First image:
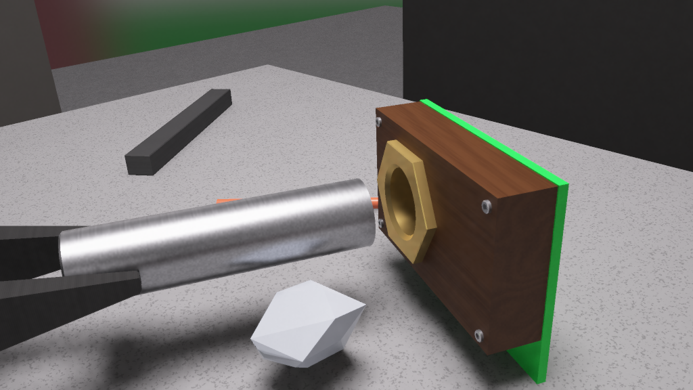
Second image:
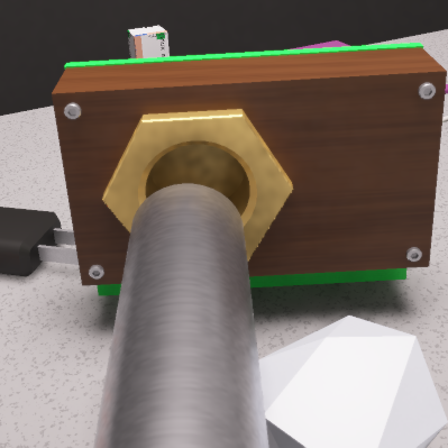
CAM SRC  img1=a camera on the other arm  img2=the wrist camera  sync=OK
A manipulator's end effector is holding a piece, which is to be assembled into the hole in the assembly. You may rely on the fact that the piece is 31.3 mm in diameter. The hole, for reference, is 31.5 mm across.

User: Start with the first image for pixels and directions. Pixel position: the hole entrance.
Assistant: [399, 202]

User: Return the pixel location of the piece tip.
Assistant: [363, 212]

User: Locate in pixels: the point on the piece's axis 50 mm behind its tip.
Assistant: [254, 233]

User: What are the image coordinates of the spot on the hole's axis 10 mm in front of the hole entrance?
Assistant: [379, 206]

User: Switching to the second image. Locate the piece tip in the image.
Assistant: [187, 233]

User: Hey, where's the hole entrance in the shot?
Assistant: [197, 195]

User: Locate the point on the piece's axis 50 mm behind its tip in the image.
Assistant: [184, 358]

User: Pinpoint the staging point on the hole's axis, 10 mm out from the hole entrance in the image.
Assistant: [197, 211]

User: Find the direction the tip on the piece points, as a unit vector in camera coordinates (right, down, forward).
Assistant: [-0.02, -0.41, 0.91]

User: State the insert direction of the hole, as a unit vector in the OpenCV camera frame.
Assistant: [-0.02, -0.41, 0.91]

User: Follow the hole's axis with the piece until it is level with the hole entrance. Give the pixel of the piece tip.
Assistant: [188, 204]

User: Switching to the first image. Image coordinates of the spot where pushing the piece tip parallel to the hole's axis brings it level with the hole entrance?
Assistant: [396, 205]

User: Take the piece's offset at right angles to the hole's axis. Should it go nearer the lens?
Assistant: Yes

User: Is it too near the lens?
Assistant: No

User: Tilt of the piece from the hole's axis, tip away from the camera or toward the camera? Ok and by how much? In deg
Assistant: 0.0 deg

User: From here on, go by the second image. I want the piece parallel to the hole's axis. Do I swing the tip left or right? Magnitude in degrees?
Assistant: 0.0 deg

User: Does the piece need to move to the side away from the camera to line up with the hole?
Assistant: No
